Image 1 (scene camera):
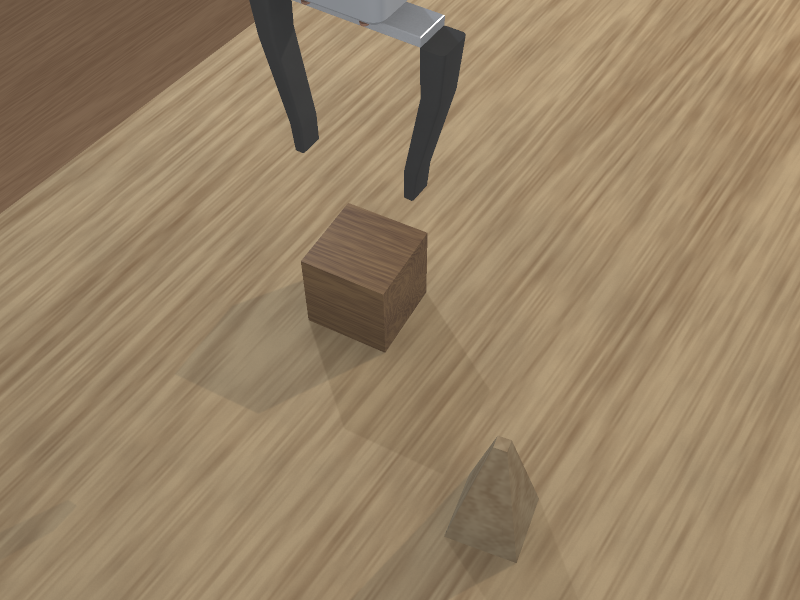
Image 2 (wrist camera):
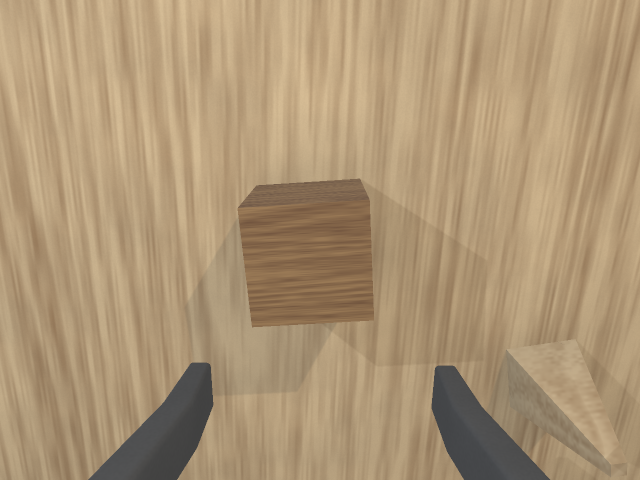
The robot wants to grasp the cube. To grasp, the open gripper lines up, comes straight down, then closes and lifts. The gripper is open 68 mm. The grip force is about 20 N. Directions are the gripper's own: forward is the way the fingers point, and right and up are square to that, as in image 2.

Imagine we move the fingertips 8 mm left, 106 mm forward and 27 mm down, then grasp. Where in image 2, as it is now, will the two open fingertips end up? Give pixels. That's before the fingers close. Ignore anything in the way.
[245, 313] and [369, 314]

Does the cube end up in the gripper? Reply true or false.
false

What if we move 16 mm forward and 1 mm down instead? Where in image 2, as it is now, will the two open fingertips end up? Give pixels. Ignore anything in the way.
[223, 359] and [422, 362]

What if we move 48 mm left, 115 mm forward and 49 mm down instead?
[181, 340] and [298, 342]

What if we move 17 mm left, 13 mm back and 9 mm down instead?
[144, 439] and [381, 442]

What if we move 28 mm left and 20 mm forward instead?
[147, 350] and [341, 352]

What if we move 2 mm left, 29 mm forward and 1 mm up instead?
[226, 337] and [411, 339]

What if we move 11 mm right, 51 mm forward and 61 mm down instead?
[271, 436] and [421, 438]

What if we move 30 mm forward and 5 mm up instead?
[230, 325] and [415, 327]
